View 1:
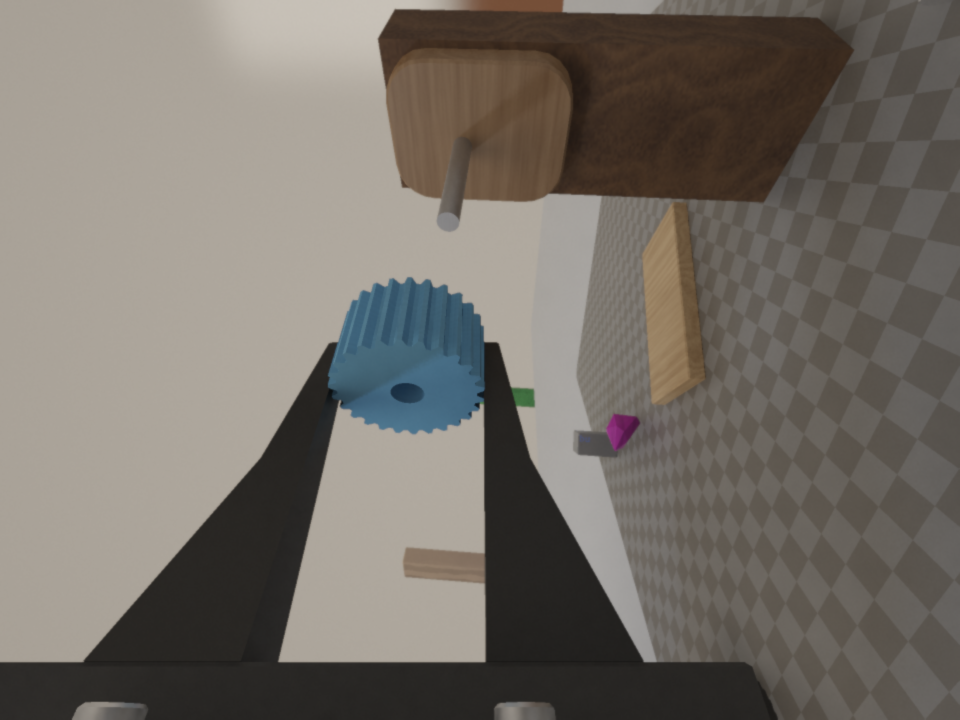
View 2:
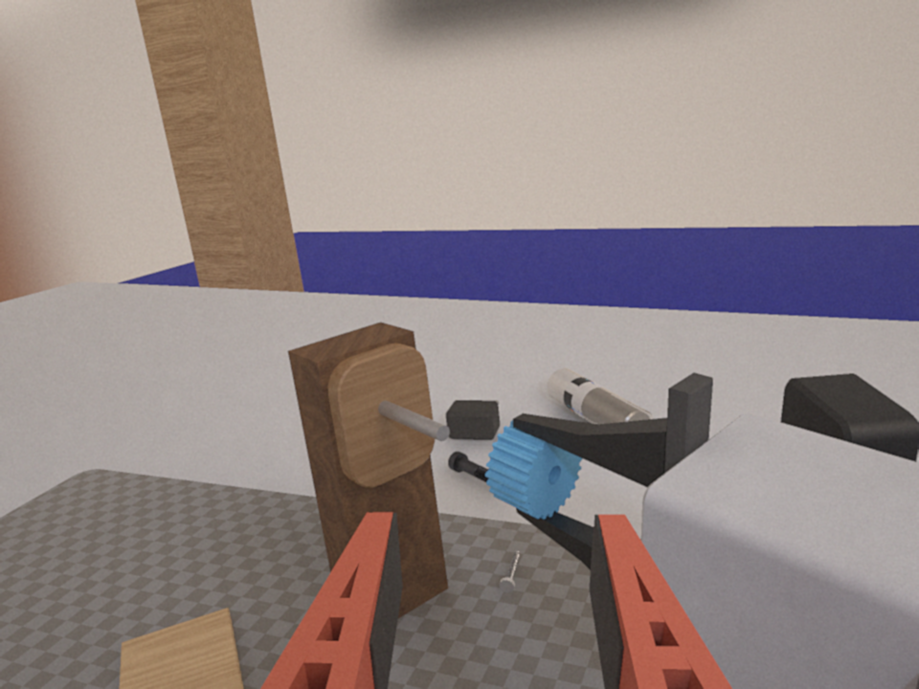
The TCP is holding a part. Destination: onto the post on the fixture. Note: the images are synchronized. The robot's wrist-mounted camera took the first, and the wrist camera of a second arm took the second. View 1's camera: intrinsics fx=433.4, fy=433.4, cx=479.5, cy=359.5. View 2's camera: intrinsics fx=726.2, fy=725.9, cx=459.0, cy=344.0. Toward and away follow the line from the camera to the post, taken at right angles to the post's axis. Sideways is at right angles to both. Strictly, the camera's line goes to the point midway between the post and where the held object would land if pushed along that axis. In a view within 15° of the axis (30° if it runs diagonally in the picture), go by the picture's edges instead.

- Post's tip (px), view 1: [447, 222]
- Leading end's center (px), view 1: [415, 331]
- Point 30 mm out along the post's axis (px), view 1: [431, 307]
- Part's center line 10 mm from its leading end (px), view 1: [410, 368]
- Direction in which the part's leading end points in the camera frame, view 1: [0.00, -0.75, 0.66]
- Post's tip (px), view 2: [443, 433]
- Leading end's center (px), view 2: [515, 458]
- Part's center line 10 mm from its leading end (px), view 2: [539, 468]
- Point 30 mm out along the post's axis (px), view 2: [498, 457]
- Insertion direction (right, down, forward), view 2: [-0.63, -0.18, 0.76]
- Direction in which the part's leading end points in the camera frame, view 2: [-0.70, -0.22, 0.68]
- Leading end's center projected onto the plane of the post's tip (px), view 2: [443, 427]
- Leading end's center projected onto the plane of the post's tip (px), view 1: [439, 219]

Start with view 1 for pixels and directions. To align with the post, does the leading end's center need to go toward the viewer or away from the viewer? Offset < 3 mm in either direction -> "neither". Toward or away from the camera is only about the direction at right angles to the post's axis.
neither

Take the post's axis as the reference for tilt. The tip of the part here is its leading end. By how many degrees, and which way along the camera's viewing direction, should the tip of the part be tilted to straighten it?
6° toward the camera

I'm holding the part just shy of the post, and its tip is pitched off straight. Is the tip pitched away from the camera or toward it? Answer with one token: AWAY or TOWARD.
AWAY

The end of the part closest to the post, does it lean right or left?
It leans left.

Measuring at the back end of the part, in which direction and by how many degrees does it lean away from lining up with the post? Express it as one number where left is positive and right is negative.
-3°

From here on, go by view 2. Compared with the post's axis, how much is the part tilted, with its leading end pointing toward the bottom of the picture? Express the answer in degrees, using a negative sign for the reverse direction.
0
